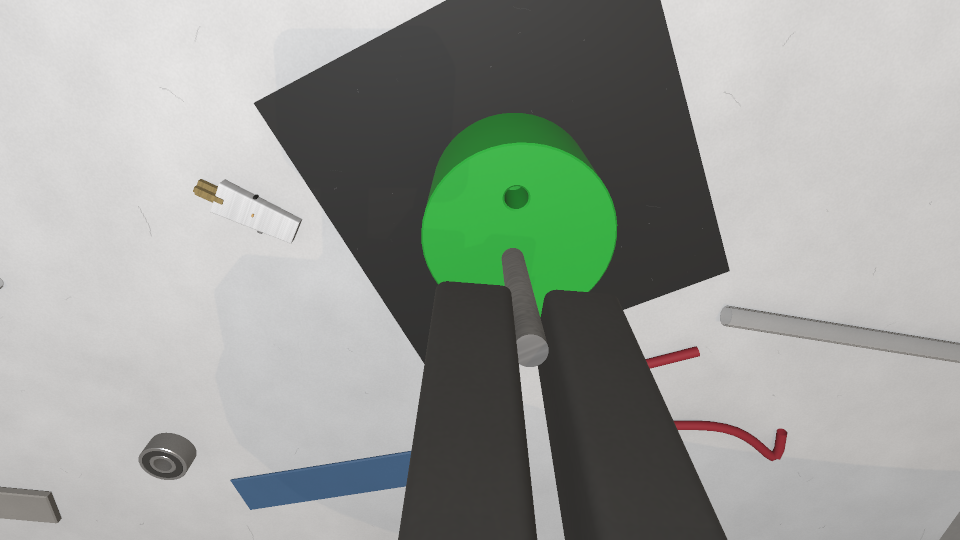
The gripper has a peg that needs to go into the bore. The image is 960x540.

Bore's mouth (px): (516, 198)
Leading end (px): (512, 258)
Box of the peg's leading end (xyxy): [501, 247, 523, 269]
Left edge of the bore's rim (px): (504, 200)
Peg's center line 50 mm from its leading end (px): (529, 346)
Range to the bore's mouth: 13.5 cm
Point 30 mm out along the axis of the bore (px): (525, 247)
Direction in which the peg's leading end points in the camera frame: [0.01, -0.31, 0.95]
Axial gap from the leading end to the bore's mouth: 12 mm
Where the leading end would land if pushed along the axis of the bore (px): (510, 238)
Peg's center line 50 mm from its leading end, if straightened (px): (529, 394)

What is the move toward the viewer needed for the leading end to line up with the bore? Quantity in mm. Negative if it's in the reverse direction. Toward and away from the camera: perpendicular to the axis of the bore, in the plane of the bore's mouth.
11

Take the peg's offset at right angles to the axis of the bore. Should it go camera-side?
Yes.

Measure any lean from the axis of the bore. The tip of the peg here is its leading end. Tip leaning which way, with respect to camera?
Away from the camera.
